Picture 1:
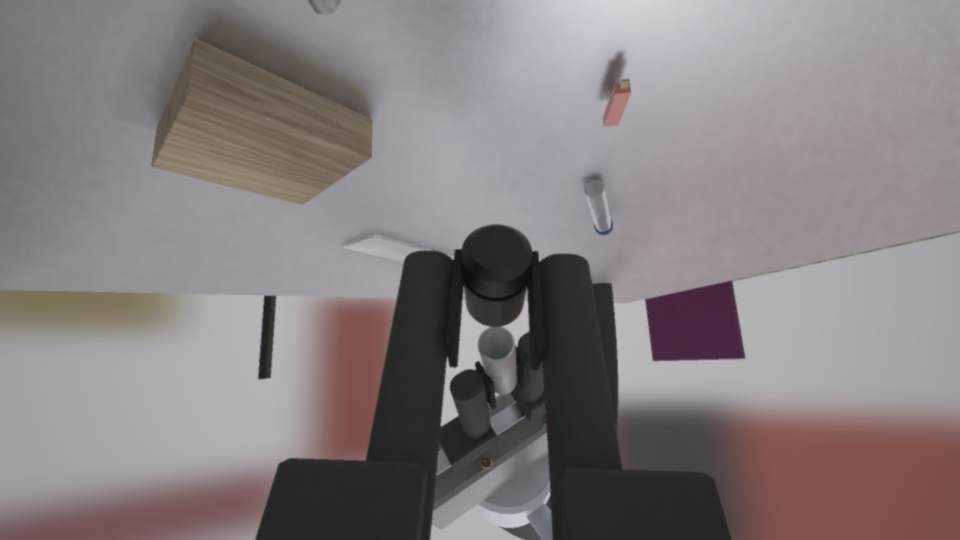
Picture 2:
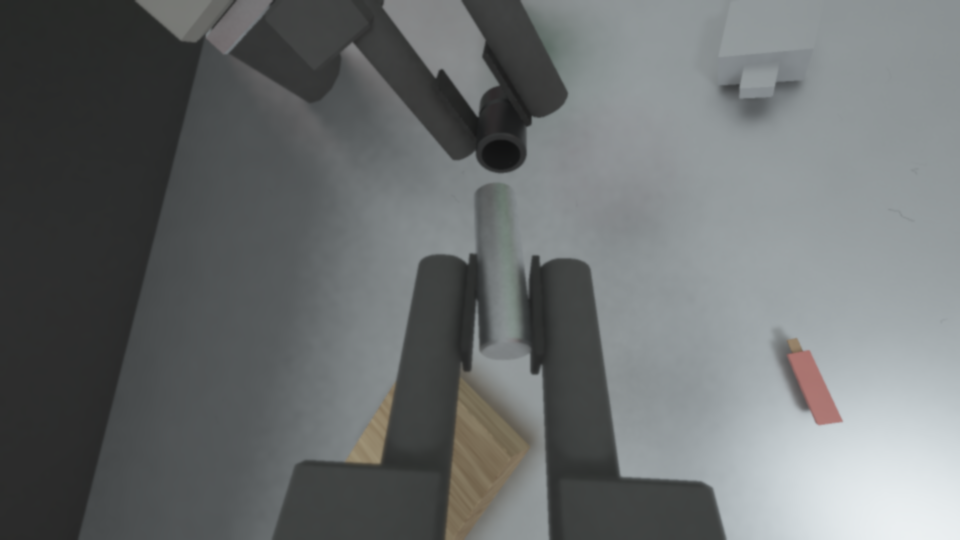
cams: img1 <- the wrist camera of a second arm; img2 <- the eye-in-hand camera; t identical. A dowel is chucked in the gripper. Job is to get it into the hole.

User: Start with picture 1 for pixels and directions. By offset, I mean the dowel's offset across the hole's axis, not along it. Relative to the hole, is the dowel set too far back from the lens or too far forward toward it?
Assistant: Too far forward toward the lens, 4 mm.
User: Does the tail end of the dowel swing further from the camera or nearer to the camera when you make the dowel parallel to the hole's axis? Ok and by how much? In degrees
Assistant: nearer, 3 deg
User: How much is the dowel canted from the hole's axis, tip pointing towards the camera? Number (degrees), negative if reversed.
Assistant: 3
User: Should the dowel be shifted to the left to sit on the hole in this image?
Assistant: Yes
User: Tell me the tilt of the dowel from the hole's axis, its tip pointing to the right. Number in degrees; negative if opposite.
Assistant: -4
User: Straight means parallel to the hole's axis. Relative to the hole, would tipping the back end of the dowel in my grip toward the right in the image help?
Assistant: No
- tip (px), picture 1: (496, 342)
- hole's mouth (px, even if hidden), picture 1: (494, 301)
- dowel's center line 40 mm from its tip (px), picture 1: (502, 378)
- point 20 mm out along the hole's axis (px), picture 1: (493, 332)
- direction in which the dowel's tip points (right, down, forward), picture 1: [-0.09, -0.48, -0.87]
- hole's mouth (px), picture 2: (501, 155)
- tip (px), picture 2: (494, 196)
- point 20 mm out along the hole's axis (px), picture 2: (499, 207)
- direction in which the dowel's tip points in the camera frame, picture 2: [-0.04, -0.85, 0.52]
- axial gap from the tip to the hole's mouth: 19 mm
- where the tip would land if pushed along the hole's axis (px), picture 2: (496, 145)
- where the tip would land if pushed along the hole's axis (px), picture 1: (497, 313)
